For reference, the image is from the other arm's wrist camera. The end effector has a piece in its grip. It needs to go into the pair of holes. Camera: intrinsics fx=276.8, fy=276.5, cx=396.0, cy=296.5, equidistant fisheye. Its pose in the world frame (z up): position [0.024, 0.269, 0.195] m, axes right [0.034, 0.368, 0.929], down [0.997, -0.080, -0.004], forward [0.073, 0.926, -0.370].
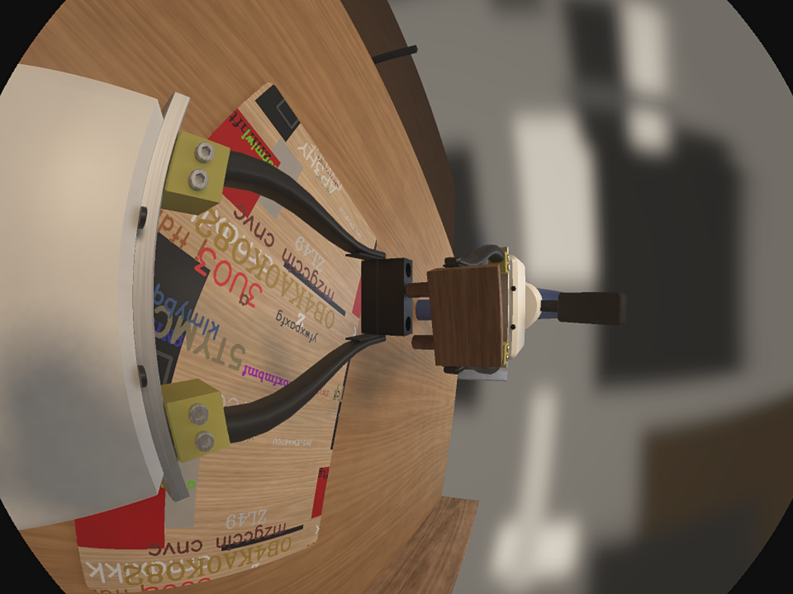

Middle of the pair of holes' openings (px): x=408, y=296
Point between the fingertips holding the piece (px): x=450, y=316
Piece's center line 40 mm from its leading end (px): x=488, y=315
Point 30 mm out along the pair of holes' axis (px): x=466, y=296
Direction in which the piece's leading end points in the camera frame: [-0.91, 0.04, 0.42]
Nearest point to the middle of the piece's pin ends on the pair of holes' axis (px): x=410, y=296
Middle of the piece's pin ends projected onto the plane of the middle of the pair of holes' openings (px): x=408, y=316
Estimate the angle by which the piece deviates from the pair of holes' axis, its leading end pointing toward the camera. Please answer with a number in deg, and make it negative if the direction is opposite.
-1
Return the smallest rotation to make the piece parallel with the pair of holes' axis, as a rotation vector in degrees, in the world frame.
[-1, 2, 0]
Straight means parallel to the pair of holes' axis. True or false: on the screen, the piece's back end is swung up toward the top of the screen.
True
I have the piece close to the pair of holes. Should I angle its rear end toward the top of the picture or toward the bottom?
Bottom
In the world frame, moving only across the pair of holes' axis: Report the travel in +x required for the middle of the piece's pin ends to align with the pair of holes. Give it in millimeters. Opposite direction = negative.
-10
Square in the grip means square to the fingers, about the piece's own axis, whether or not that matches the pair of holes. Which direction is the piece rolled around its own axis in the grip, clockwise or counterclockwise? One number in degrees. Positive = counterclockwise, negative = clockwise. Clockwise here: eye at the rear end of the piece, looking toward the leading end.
11
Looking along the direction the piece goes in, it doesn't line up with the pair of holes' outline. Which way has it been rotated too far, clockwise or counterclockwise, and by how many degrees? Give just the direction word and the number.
counterclockwise 11
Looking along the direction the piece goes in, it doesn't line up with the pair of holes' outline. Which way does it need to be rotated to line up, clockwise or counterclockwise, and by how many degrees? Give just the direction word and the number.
clockwise 11
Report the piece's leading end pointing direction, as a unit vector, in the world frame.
[0.04, 0.05, -1.00]
